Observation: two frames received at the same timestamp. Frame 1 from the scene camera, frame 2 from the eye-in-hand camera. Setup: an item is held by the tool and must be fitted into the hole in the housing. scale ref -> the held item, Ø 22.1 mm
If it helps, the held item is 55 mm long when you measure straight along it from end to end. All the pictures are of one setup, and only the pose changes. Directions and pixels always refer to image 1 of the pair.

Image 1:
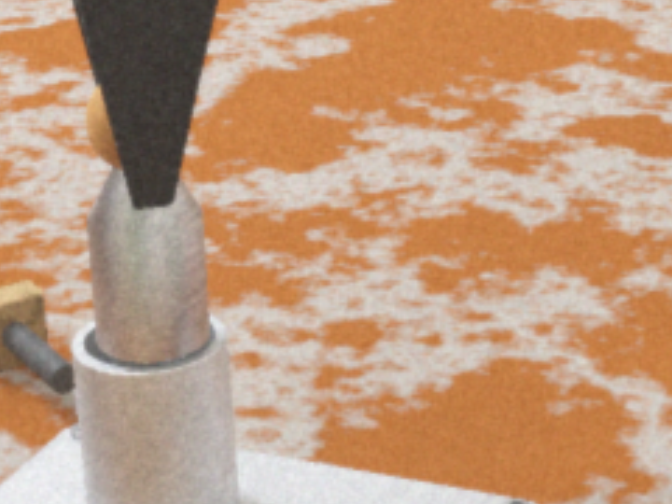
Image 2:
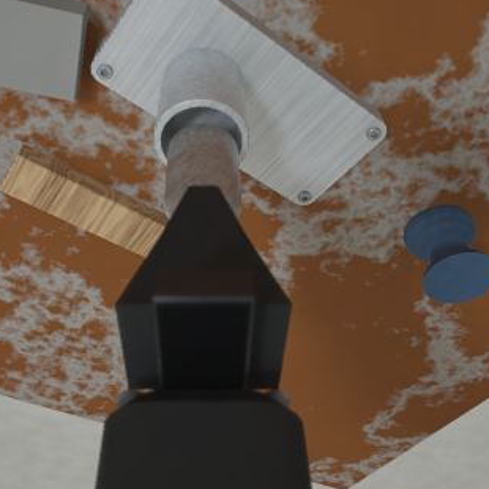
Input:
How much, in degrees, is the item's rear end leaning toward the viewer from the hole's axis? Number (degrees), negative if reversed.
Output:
2

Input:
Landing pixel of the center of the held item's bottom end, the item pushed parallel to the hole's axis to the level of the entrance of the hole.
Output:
[153, 343]

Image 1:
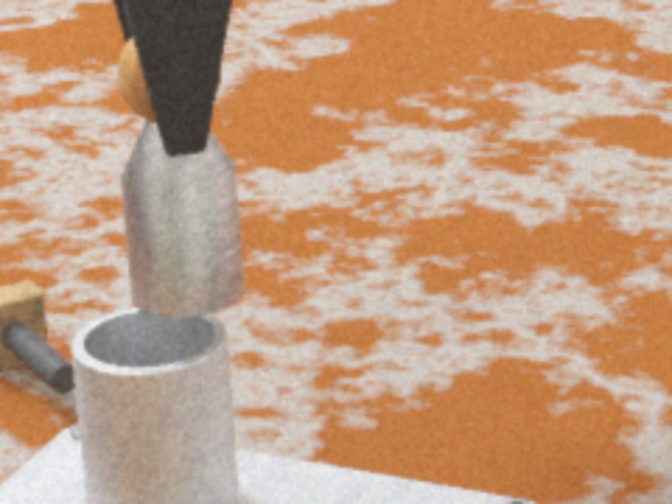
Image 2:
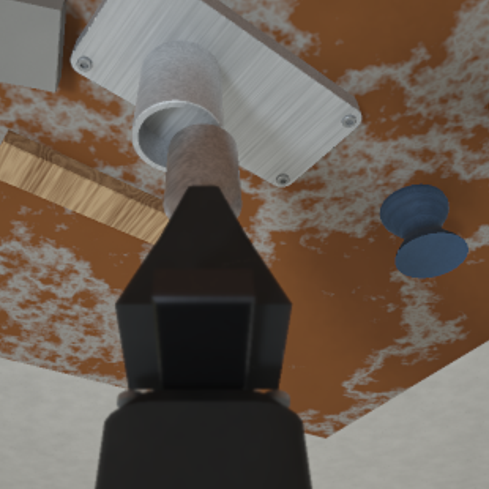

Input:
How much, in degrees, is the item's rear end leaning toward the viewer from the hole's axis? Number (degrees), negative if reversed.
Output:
-3

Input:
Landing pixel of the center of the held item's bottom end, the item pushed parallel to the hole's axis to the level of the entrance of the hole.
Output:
[190, 330]
